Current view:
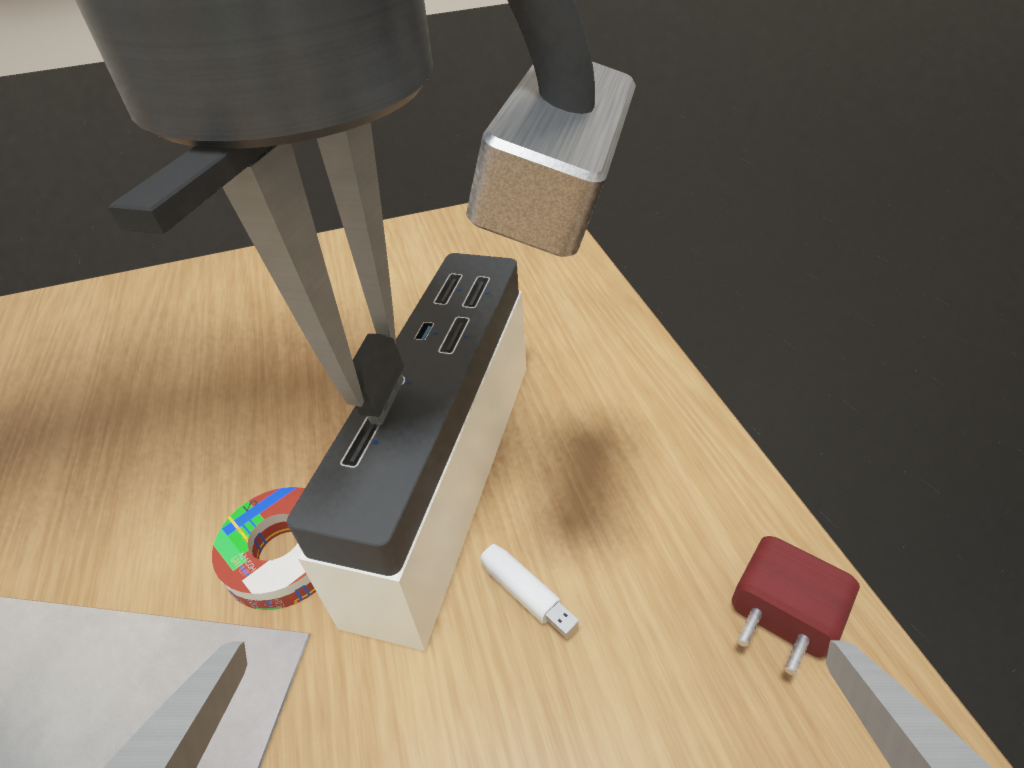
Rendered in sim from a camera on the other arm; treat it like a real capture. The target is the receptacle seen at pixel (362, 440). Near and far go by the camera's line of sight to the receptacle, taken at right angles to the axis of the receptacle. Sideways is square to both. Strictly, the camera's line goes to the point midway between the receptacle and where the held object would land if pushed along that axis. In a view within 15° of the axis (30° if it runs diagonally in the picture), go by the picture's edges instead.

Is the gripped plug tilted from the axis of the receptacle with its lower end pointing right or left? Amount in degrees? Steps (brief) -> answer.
Lower end at (387, 400)
20 mm back along its center line: (372, 367)
If it were straight, that would be at (377, 364)
The difference has a component of 5.8 px left
At about 2.64 px/mm, that's 5.8 / 2.64 = 2.2 mm
Its upper end leans asin(2.2 / 20) = 6° that way, so its lower end points right
Final answer: 6 degrees right
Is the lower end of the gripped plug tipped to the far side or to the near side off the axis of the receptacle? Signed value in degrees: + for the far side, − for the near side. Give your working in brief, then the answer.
If it were straight, the gripped plug would be seen about 47° from end-on
It's seen about 45° from end-on
Its upper end leans 47 - 45 = 2° to the near side, so its lower end points to the far side
Final answer: 2
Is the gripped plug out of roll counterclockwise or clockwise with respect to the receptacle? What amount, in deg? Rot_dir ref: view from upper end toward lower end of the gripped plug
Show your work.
Across its lower end, its midline runs from (381, 400) to (393, 401)
Matched to the receptacle, that would run from (381, 400) to (393, 401)
So it's rolled about 0°
Final answer: 0 degrees
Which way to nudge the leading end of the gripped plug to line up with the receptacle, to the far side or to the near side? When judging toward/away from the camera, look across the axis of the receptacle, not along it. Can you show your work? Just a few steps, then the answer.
Lower end at (387, 400), receptacle at (362, 440)
Gap along the axis ≈ 3.1 mm
Pushed straight in, it lands at (389, 406)
Its miss has a component of 24.8 px to the far side
Scale that way ≈ 1.76 px/mm
Offset = 24.8 / 1.76 = 14.1 mm
Final answer: near side
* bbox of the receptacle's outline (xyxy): [341, 415, 382, 466]
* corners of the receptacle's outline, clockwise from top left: (368, 415), (382, 418), (355, 466), (341, 464)
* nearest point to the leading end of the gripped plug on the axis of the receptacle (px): (360, 435)
